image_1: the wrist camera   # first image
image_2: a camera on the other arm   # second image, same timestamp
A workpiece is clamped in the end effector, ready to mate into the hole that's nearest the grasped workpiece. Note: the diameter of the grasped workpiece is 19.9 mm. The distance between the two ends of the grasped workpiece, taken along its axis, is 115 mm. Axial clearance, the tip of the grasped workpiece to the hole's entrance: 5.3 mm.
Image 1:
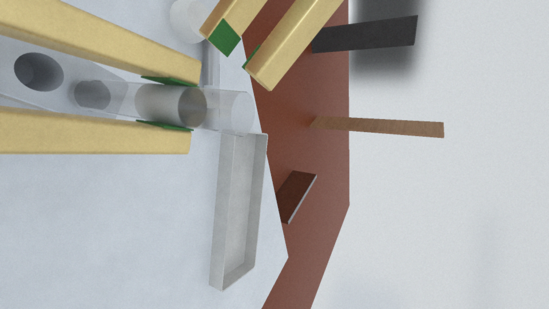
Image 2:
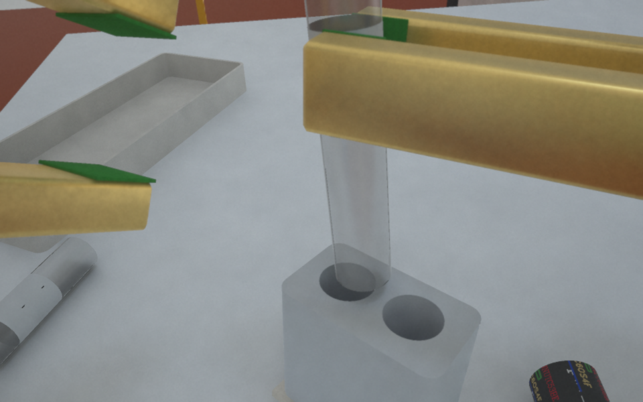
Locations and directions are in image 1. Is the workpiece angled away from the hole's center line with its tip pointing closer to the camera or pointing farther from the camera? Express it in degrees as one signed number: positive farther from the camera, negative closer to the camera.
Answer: -7.2

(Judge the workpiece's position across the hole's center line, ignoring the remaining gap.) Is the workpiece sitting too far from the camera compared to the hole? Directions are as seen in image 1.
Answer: No

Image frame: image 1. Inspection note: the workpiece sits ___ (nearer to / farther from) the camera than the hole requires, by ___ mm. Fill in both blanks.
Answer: Nearer to, 5.8 mm

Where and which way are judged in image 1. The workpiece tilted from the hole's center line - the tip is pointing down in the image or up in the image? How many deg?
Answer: 1.4° down

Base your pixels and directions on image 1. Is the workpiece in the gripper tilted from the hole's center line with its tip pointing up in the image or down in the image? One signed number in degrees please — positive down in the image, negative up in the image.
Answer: +1.4

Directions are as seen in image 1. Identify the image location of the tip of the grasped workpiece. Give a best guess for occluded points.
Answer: (86, 94)

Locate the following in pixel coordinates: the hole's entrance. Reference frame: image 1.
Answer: (93, 95)

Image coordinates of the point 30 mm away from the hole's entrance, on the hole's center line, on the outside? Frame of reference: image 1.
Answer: (117, 99)

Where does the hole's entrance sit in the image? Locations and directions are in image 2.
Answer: (347, 281)

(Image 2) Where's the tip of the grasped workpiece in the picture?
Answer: (363, 274)

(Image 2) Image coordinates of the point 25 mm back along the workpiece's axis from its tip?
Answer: (359, 216)

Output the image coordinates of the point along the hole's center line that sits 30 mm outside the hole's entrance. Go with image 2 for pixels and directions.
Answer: (352, 213)

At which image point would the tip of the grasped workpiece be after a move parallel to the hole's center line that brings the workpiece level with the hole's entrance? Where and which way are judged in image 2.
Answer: (362, 285)

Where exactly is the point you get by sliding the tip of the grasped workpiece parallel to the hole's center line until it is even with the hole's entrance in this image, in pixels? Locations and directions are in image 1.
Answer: (82, 93)

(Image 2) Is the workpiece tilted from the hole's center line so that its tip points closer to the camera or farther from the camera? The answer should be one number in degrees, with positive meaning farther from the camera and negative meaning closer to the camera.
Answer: -0.6
